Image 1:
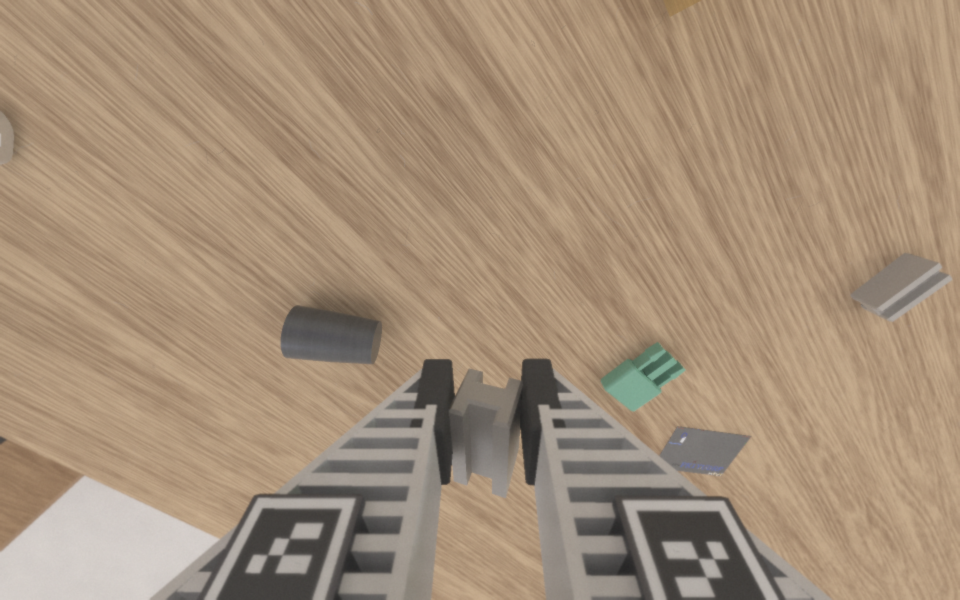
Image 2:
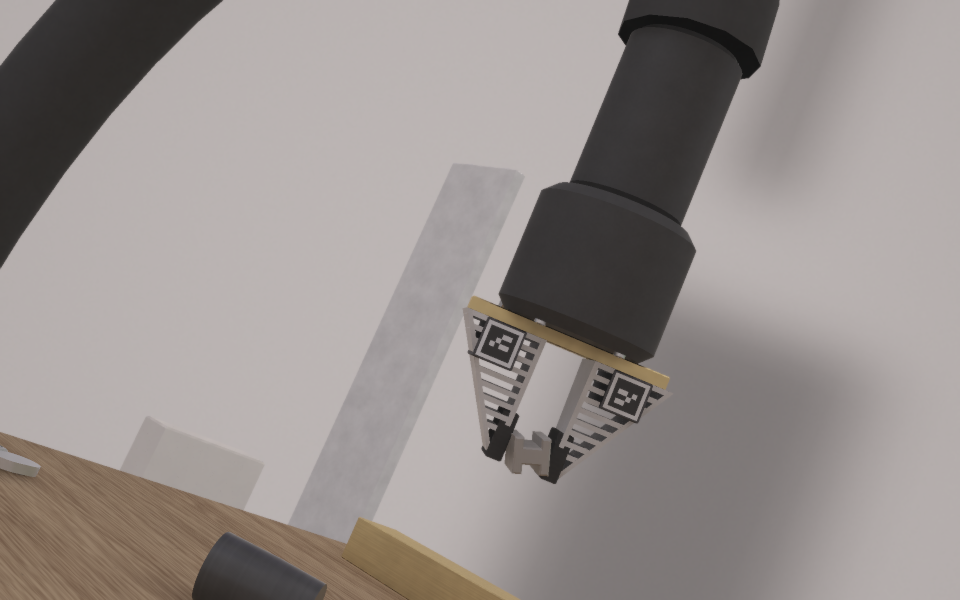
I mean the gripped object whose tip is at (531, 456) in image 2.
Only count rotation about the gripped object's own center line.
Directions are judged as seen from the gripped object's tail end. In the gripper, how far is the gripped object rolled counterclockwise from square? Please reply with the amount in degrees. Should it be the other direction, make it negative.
-18

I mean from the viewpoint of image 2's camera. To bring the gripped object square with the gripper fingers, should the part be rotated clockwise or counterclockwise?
clockwise

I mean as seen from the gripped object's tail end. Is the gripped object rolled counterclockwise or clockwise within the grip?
clockwise
